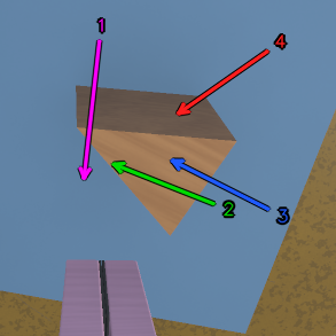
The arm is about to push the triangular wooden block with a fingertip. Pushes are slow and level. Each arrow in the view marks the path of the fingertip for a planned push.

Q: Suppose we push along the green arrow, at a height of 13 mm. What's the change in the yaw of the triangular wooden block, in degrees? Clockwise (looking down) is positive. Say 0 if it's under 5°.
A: 63
